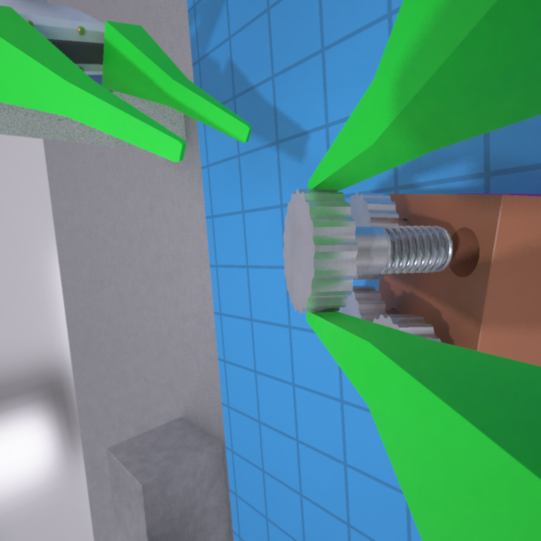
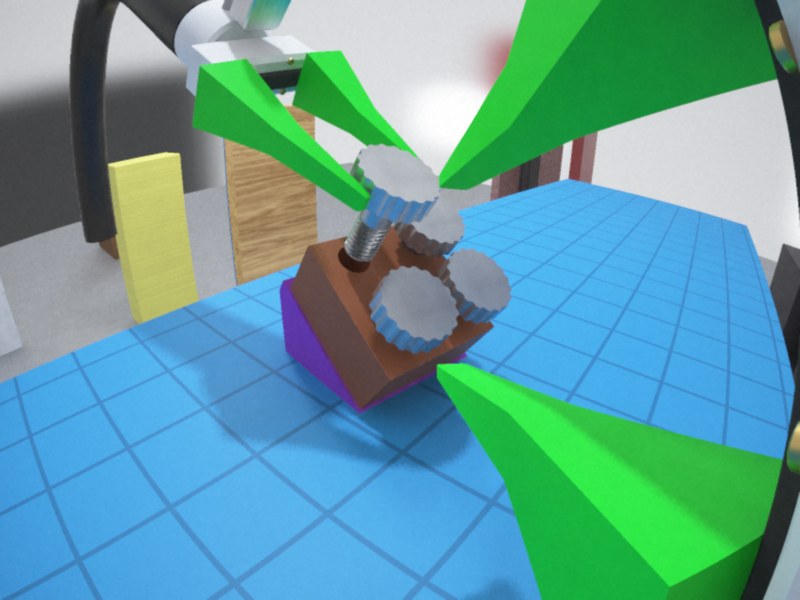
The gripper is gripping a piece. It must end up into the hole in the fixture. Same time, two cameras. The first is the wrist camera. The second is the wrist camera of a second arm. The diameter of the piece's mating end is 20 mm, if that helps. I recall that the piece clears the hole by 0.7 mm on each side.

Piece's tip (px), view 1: [438, 249]
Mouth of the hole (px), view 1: [462, 252]
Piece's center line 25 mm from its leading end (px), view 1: [384, 250]
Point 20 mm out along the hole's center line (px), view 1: [418, 251]
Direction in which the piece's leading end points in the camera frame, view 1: [0.98, -0.03, 0.19]
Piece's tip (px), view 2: [359, 250]
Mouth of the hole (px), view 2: [354, 258]
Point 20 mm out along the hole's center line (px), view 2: [365, 238]
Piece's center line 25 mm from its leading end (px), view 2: [374, 221]
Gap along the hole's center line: 11 mm
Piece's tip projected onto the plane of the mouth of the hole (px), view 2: [353, 260]
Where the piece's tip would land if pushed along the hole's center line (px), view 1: [461, 249]
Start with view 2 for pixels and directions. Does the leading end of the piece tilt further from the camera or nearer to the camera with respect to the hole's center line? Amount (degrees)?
3° nearer
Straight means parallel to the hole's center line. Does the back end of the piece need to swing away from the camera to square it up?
No
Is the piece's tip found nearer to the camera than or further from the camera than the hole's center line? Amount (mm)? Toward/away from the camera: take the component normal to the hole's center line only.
2 mm nearer
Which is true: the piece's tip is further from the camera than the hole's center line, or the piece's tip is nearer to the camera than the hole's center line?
Nearer
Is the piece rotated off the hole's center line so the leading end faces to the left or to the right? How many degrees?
2° right
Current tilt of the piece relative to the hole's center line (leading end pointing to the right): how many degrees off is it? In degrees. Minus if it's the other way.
2
